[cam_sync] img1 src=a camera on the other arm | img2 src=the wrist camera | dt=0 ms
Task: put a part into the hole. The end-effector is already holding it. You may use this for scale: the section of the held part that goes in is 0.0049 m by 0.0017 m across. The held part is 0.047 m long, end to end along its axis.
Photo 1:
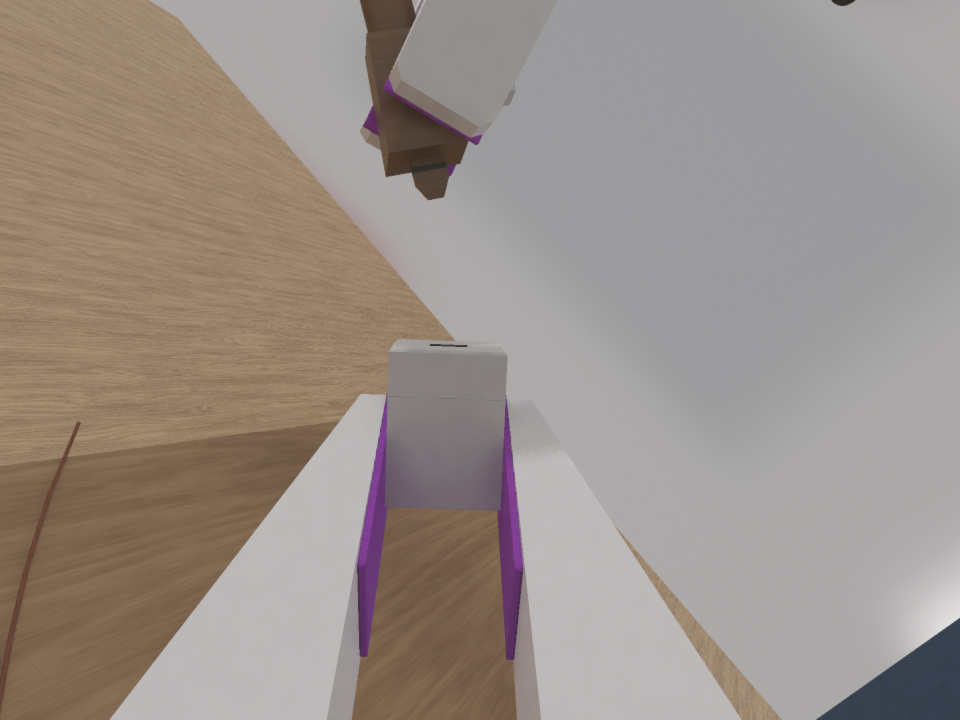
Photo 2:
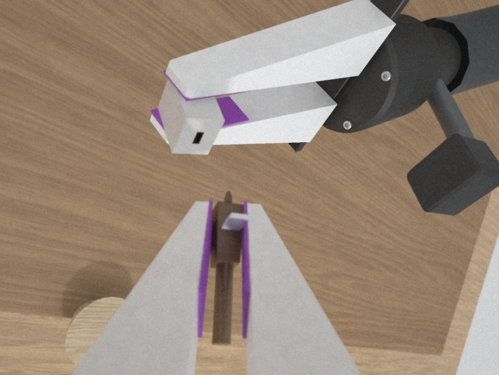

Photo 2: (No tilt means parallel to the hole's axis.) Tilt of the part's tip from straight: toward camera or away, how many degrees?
Toward, 6°

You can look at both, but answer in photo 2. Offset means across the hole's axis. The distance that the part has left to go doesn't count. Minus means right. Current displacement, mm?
-3 mm

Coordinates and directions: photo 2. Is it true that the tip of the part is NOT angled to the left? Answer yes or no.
yes

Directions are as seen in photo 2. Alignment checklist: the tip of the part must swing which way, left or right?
left

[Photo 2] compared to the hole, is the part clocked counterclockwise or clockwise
counterclockwise

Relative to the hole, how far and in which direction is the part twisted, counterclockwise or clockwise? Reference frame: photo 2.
It's twisted 9° counterclockwise.

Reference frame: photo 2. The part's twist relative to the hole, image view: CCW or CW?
CCW

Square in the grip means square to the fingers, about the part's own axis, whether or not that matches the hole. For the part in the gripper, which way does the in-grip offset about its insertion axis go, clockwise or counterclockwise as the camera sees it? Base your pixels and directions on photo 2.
clockwise

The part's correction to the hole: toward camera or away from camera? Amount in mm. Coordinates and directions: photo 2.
Toward camera, 5 mm.

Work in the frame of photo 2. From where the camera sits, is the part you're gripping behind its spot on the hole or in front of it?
Behind
